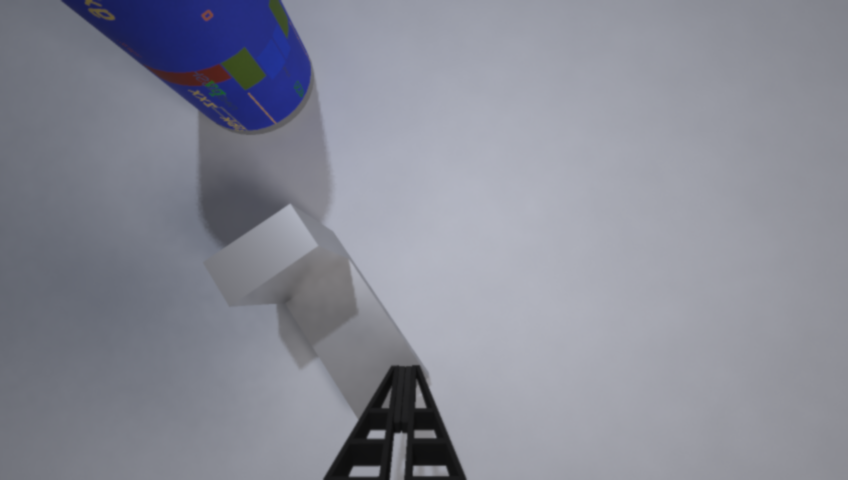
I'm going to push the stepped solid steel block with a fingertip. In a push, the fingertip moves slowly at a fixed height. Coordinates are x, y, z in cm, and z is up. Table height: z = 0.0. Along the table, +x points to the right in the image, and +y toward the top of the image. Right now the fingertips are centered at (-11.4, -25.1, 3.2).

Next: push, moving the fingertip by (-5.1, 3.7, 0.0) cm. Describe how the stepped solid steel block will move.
It slides along with almost no turn.
